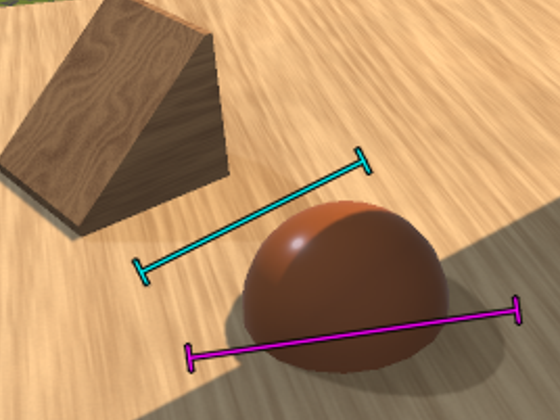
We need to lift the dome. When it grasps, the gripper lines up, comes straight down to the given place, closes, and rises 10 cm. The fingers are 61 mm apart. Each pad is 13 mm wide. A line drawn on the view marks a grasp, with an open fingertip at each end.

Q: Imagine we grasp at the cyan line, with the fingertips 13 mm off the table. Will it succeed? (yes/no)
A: no
